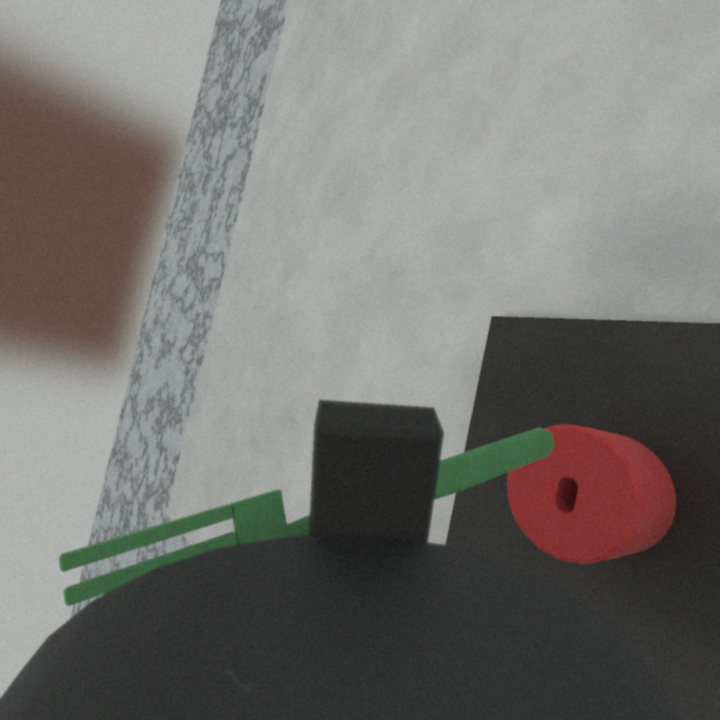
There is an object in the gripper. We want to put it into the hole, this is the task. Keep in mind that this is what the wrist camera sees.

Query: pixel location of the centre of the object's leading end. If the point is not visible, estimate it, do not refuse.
(549, 439)
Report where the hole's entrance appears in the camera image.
(566, 494)
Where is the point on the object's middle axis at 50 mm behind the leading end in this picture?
(433, 481)
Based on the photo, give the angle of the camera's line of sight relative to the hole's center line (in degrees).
24 degrees
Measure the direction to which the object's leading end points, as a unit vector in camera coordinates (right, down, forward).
[0.82, -0.12, 0.56]
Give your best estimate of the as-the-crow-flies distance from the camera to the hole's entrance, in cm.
17.5 cm
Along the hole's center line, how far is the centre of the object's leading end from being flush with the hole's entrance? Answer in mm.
18.0 mm
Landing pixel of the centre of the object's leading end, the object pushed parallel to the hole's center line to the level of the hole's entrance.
(574, 443)
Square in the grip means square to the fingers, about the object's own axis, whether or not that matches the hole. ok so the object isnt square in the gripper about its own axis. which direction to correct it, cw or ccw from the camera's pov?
cw
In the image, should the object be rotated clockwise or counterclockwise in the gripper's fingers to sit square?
clockwise
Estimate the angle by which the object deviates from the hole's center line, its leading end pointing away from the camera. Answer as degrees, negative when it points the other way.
-9
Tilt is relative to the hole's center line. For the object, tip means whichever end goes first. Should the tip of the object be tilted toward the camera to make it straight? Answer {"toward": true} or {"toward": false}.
{"toward": false}
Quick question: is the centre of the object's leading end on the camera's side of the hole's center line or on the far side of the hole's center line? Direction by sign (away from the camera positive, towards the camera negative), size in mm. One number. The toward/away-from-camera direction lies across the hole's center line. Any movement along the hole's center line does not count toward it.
-3.2
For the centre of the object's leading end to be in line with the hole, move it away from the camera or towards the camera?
Away
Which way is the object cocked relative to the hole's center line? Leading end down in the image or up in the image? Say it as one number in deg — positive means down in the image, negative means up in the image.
-17
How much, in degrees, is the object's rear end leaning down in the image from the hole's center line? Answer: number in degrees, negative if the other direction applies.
17
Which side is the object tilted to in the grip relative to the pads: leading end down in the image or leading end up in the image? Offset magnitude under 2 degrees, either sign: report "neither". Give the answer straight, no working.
neither
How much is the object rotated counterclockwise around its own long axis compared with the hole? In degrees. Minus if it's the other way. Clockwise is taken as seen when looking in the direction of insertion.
15
